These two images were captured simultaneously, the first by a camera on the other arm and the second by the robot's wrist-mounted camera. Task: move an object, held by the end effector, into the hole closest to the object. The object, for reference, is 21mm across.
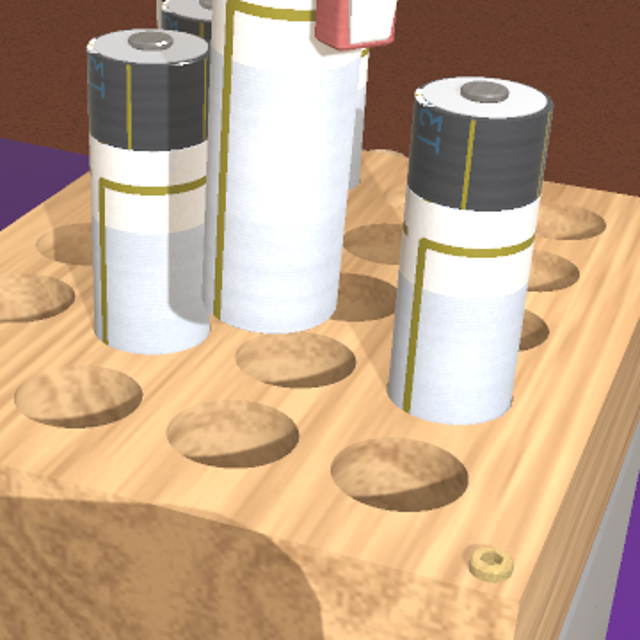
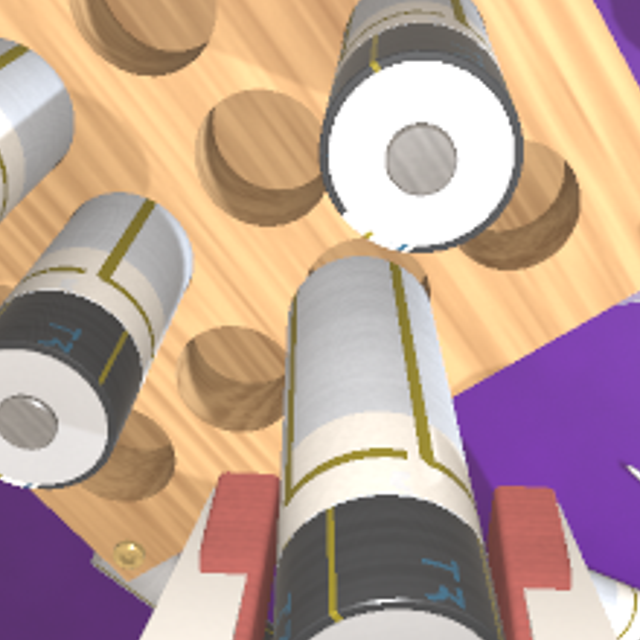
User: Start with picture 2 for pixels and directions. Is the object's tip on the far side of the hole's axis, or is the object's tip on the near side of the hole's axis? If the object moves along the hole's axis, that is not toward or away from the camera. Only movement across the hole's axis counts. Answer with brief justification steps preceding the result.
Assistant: Picture 2: tip at (360, 322), hole at (366, 298)
Picture 1: tip at (269, 300), hole at (232, 432)
Let g be the gap along the axis, d the offset away from picture 2's camera, and s the offset to the right in picture 2
s ≈ -0.8 mm
In picture 2 it looks 3.5 mm out along the axis: 0.41 g + 0.91 d + 0.01 s = 3.5
In picture 1 it looks 20.7 mm out along the axis: 0.86 g - 0.25 d - 0.45 s = 20.7
Solving: g = 21.9 mm, d = -6.0 mm
Final answer: near side
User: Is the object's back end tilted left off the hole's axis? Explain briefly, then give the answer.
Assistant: Tip at (360, 322)
50 mm back along its center line: (379, 543)
If it were straight, that would be at (343, 535)
The difference has a component of 36.6 px right
At about 9.72 px/mm, that's 36.6 / 9.72 = 3.8 mm
Its back end leans asin(3.8 / 50) = 4° that way, so its tip points left
Final answer: no
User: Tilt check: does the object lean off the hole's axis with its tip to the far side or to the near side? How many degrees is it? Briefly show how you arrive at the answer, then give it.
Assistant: Tip at (360, 322)
50 mm back along its center line: (379, 543)
If it were straight, that would be at (343, 535)
The difference has a component of 6.7 px to the far side
At about 7.69 px/mm, that's 6.7 / 7.69 = 0.9 mm
Its back end leans asin(0.9 / 50) = 1° that way, so its tip points to the near side
Final answer: near side, 1°
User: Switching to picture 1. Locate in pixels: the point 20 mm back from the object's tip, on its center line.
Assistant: (277, 182)
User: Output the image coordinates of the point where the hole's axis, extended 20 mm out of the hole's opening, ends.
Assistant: (236, 321)
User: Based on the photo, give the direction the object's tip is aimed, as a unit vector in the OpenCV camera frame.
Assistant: [-0.05, 0.81, 0.58]
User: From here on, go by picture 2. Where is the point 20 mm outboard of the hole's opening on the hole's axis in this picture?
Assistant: (363, 354)
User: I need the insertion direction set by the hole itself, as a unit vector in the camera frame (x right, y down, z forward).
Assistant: [0.02, -0.53, 0.85]
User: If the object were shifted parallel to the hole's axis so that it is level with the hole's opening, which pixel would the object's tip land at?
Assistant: (364, 263)
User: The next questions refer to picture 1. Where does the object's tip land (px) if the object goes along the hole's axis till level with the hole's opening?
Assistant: (264, 422)
